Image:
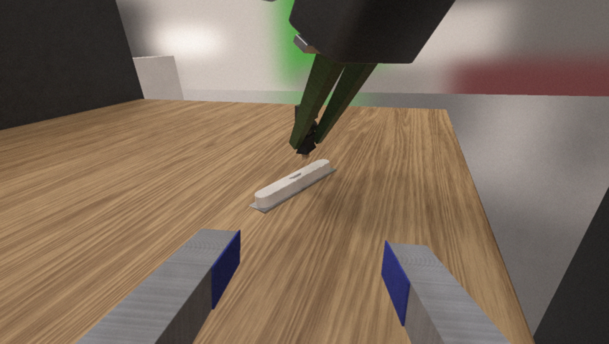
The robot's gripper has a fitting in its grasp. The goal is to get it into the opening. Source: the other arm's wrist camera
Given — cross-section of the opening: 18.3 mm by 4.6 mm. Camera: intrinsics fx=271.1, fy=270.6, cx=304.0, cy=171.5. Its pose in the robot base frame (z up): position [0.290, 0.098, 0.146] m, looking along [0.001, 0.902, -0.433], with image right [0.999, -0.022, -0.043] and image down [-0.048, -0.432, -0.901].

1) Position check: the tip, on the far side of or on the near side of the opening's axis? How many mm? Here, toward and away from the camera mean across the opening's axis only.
Hard to tell from this view: somewhere between 6.0 mm to the near side and 7.0 mm to the far side. A closer look or another angle would help.

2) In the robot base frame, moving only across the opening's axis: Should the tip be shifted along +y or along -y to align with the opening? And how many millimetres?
Unclear from this view: somewhere between 5.0 mm -y and 7.0 mm +y. A closer look or another angle would help.

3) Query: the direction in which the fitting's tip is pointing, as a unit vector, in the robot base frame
[-0.05, -0.06, -1.00]

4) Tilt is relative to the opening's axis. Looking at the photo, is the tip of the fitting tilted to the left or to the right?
To the left.

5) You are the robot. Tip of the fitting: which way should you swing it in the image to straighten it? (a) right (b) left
a

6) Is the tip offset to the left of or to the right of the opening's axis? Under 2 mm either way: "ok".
Right

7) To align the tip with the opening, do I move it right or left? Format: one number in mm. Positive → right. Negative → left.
-13.2

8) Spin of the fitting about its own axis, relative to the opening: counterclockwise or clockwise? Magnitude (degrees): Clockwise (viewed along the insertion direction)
Unclear from this view: probably between 6° clockwise and 24° counterclockwise. I'd look again from closer, or from another side.

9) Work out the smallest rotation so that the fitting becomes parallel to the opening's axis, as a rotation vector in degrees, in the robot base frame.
[0, -7, 0]
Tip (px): (306, 157)
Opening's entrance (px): (296, 175)
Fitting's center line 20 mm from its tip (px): (306, 139)
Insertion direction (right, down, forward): [0.11, 0.92, 0.38]
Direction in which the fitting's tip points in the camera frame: [-0.01, 0.93, 0.38]
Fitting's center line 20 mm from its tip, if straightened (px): (304, 139)
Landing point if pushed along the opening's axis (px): (308, 175)
